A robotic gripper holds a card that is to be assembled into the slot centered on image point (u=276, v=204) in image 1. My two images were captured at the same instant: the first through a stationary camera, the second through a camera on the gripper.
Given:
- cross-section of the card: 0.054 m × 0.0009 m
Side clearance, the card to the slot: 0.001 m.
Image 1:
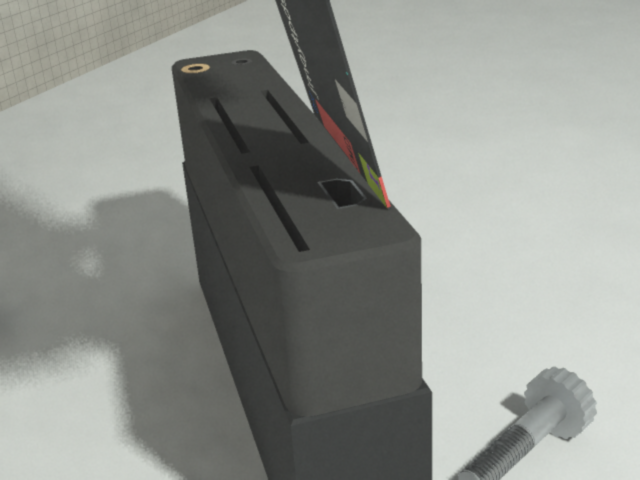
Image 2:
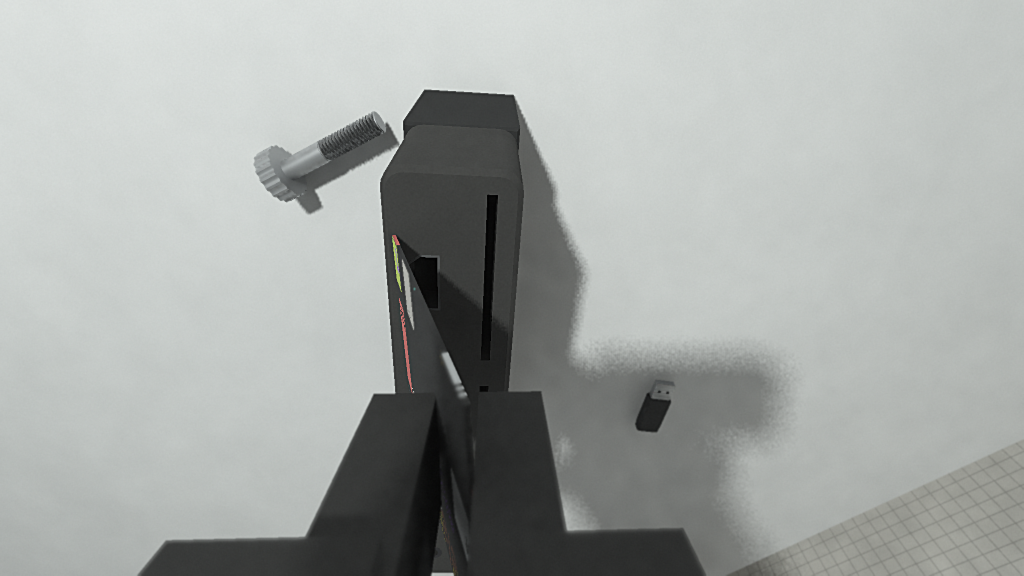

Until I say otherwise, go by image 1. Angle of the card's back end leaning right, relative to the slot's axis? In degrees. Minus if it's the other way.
-13
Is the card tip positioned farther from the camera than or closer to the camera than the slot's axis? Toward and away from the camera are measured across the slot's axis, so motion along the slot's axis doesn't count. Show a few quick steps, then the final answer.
Image 1: tip at [349, 158], slot at [276, 204]
Image 2: tip at [403, 323], slot at [488, 285]
Let g be the gap along the axis, d the offset away from image 1's camera, and s the offset to the right in image 1
s ≈ 21.0 mm
In image 1 it looks 11.2 mm out along the axis: 0.9 g + 0.43 d - 0.02 s = 11.2
In image 2 it looks 11.5 mm out along the axis: 0.51 g + 0.83 d - 0.24 s = 11.5
Solving: g = 4.8 mm, d = 17.0 mm
=> farther
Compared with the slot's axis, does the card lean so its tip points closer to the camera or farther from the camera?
farther
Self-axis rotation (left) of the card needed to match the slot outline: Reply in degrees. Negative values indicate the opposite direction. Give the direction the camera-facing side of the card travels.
3
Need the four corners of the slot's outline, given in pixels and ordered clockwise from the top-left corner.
[249, 166], [258, 165], [310, 249], [298, 252]
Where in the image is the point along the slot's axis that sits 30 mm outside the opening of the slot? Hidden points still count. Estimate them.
[266, 97]
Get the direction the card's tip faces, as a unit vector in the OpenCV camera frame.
[0.27, 0.70, 0.66]
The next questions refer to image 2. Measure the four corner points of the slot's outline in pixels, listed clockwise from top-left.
[487, 194], [498, 195], [489, 360], [480, 360]
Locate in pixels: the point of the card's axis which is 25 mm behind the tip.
[415, 363]
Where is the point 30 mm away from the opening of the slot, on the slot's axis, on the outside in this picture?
[487, 348]
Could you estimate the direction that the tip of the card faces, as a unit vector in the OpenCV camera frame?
[-0.31, -0.34, 0.89]
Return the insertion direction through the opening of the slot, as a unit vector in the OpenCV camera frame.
[-0.03, -0.51, 0.86]
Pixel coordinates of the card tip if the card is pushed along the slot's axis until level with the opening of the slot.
[405, 314]
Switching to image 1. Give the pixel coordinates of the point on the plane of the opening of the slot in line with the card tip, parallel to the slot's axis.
[350, 173]
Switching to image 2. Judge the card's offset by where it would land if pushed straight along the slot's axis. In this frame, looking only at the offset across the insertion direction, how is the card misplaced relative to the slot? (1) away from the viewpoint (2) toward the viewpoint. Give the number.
1
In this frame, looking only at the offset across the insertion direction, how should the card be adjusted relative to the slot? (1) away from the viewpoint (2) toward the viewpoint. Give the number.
2
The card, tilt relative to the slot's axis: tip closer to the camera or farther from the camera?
farther
